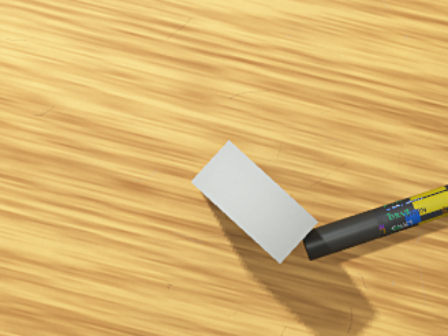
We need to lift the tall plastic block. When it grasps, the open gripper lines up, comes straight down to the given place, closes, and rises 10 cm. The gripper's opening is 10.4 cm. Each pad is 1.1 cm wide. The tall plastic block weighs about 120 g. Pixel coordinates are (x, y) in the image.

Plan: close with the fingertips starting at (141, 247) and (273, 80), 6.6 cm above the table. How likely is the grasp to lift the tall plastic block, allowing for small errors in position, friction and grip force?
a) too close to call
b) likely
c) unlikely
b
